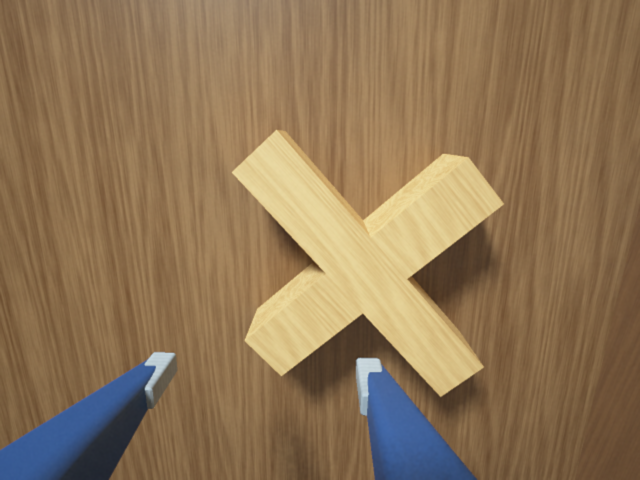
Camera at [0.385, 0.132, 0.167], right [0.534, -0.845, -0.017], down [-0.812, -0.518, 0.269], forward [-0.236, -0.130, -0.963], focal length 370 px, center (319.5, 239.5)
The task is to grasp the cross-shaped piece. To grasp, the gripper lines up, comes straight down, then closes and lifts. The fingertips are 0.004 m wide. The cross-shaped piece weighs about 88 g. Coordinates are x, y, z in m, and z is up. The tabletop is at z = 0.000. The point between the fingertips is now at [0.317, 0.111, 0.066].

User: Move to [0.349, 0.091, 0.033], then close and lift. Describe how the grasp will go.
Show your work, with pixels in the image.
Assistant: Open fingertips: [294, 276] and [440, 280]
Their height above the table: 0.033 m
Way in: clear.
Between the pads: nothing. They close 0.004 m short of it.
Answer: The fingers miss it, and close on air.
